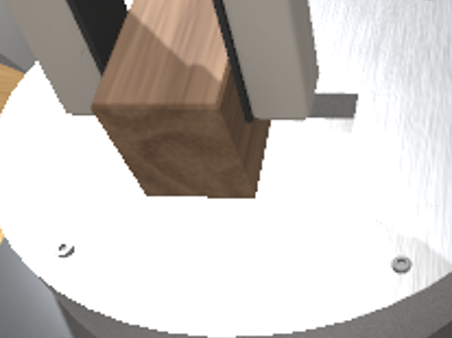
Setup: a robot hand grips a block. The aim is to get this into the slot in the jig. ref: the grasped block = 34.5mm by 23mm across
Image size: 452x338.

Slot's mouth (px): (298, 141)
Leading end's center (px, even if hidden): (217, 138)
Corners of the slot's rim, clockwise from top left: (261, 90), (358, 93), (340, 199), (230, 194)
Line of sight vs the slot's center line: 49°
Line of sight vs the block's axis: 47°
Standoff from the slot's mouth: 13.6 mm
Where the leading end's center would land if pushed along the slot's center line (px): (233, 181)
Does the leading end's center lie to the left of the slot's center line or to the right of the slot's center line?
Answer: Left
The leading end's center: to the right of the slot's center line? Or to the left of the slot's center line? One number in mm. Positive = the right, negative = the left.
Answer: -17.8
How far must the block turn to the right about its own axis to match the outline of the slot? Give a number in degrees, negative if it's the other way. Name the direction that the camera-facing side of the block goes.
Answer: -1
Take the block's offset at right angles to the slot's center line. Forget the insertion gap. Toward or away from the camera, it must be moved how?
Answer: Away from the camera
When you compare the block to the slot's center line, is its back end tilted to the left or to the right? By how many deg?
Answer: Left, 2°
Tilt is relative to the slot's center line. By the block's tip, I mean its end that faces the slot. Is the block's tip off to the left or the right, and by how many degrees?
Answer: The right, 2°
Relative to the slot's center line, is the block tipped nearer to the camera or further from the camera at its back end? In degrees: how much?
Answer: Nearer, 3°
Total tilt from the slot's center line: 4°
